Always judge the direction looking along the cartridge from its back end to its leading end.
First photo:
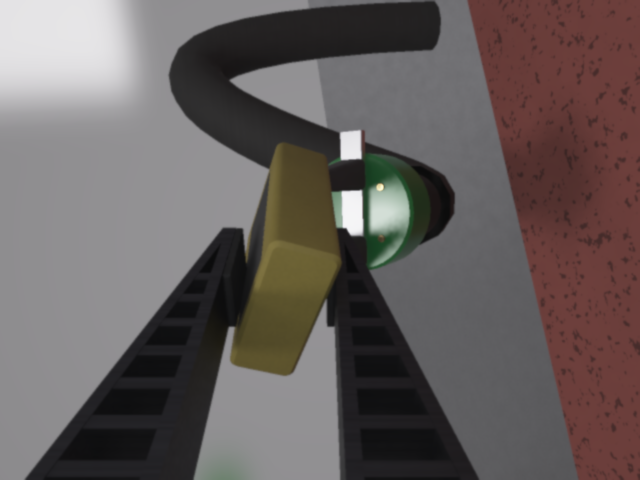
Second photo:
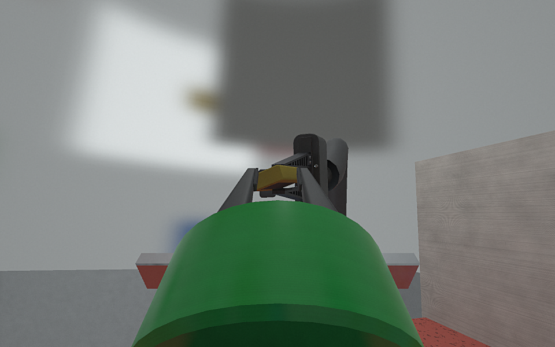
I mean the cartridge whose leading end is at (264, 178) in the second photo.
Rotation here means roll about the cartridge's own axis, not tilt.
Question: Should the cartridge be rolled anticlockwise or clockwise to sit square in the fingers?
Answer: Anticlockwise
